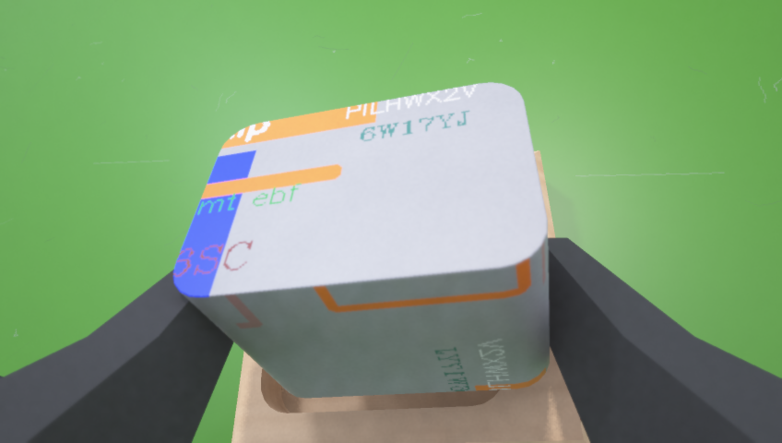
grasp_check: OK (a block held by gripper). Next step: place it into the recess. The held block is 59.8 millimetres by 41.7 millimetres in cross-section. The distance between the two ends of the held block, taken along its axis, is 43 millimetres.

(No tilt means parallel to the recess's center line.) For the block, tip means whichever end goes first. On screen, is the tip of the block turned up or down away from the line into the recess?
down
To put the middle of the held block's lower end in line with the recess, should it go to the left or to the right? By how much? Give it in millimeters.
Left, 10.6 mm
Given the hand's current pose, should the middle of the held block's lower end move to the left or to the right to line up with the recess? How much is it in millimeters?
Left, 10.6 mm
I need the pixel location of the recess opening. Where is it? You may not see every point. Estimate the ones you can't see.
[376, 319]
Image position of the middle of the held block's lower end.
[409, 306]
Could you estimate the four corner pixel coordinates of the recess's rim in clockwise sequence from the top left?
[275, 254], [490, 229], [509, 404], [256, 414]
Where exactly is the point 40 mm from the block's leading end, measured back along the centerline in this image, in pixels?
[359, 192]
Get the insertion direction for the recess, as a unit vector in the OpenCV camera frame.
[0.25, 0.46, 0.85]
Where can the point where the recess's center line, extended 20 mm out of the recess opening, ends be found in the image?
[351, 293]
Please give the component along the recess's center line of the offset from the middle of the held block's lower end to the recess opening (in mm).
9.1 mm
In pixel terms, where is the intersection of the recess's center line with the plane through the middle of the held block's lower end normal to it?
[366, 308]
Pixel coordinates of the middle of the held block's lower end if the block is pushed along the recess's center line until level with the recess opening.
[417, 317]
